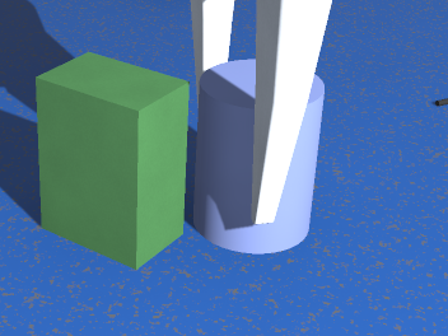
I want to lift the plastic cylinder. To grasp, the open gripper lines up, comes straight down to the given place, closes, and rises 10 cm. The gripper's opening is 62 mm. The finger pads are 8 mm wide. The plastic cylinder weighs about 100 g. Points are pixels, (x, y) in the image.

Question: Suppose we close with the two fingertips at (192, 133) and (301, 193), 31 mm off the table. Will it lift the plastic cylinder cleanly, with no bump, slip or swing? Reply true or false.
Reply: true
